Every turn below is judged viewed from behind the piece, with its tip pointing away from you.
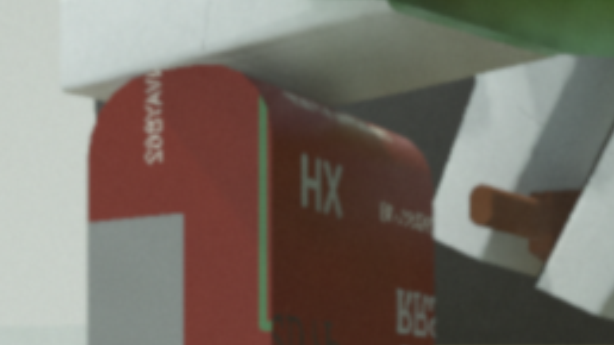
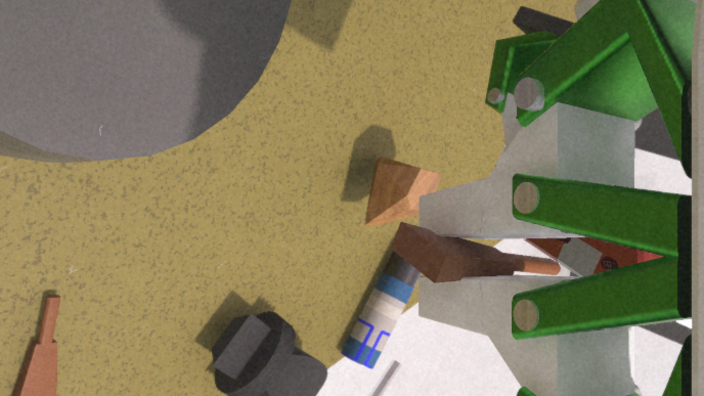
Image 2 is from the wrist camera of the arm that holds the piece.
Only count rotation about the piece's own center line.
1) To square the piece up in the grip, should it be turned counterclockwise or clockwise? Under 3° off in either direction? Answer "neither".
counterclockwise
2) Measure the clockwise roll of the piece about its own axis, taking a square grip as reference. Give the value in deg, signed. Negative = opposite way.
27
